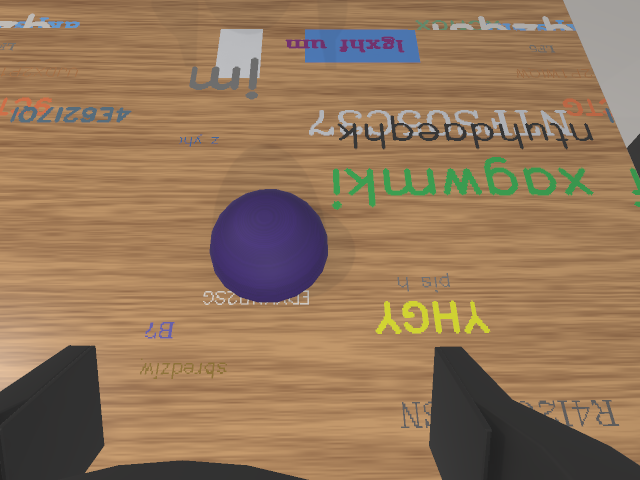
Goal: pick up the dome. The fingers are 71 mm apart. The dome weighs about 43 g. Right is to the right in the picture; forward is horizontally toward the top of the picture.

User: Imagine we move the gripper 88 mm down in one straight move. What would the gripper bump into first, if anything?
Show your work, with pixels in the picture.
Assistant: Path of the gripper's tip: (266, 396) to (286, 440)
Height above the table: 124 mm to 36 mm
Nothing is in the way.
Answer: Nothing
